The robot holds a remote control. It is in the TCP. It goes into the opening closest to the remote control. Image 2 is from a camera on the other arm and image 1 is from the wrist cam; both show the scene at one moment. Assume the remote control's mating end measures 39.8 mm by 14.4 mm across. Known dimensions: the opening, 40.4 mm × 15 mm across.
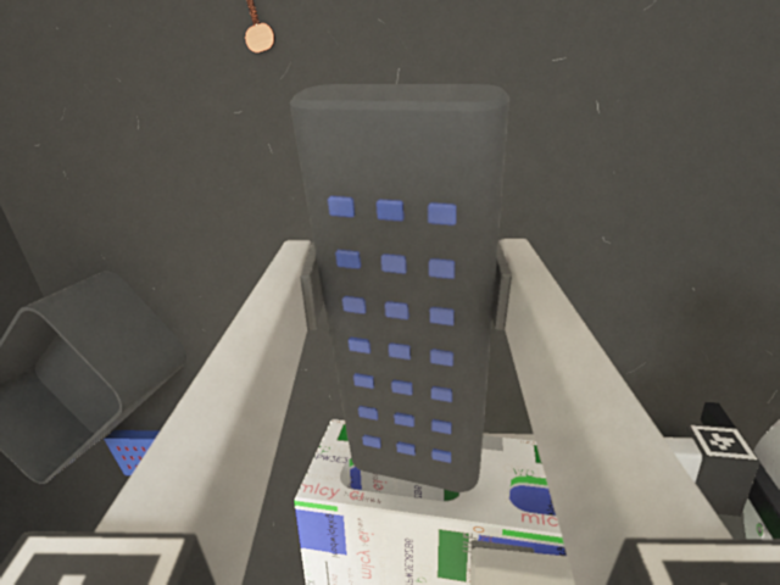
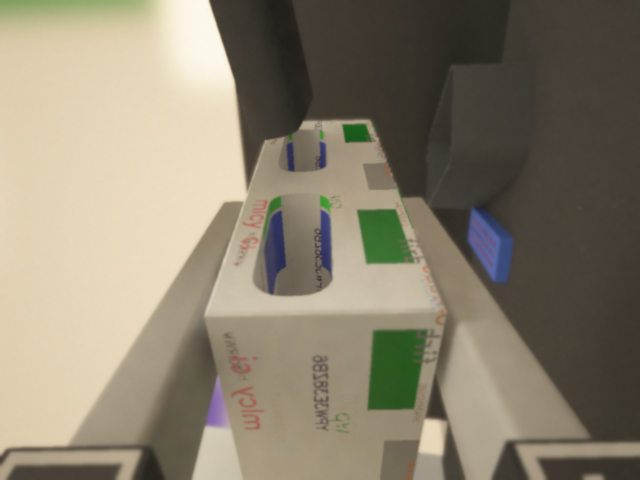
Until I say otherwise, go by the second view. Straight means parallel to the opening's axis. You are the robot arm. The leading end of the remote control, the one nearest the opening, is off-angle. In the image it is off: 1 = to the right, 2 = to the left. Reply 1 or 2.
1
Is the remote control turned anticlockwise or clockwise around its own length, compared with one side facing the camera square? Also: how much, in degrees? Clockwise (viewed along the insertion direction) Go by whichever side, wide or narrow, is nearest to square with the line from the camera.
13.8° clockwise
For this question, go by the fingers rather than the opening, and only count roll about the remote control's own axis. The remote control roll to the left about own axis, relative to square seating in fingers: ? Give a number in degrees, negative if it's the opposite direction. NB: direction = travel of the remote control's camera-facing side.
14.9
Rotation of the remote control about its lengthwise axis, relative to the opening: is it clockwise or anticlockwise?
Clockwise
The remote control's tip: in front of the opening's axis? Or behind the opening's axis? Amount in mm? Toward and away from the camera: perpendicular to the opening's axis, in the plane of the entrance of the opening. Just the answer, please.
5 mm in front
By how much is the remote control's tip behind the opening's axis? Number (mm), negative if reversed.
-5
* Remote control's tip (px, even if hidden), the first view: (414, 463)
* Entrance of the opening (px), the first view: (400, 477)
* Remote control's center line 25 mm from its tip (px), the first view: (411, 408)
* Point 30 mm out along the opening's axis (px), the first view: (399, 402)
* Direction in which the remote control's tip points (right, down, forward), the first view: [0.06, 0.81, 0.58]
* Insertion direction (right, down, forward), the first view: [0.02, 0.91, 0.41]
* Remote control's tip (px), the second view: (286, 117)
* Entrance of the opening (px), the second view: (304, 147)
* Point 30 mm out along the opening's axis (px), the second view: (300, 47)
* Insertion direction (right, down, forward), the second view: [0.02, 0.84, 0.54]
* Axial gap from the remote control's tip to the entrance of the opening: 11 mm
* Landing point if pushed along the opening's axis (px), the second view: (288, 153)
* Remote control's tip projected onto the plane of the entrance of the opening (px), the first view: (414, 490)
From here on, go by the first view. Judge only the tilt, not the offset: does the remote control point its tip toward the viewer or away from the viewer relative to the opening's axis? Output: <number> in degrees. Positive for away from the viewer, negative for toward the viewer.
11.4
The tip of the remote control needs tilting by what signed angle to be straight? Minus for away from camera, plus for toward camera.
+11.4°
